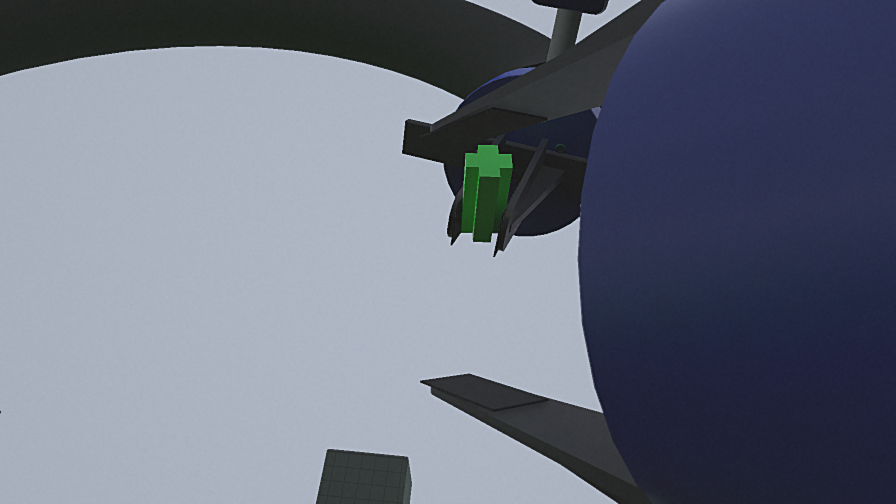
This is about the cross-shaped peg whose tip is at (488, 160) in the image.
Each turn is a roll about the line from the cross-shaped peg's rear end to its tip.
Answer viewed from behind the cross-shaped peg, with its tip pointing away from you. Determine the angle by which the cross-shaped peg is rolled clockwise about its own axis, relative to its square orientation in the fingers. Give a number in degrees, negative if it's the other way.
18
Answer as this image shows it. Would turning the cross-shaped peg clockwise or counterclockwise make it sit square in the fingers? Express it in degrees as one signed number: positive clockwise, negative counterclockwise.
18
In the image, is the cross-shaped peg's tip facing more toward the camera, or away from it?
toward
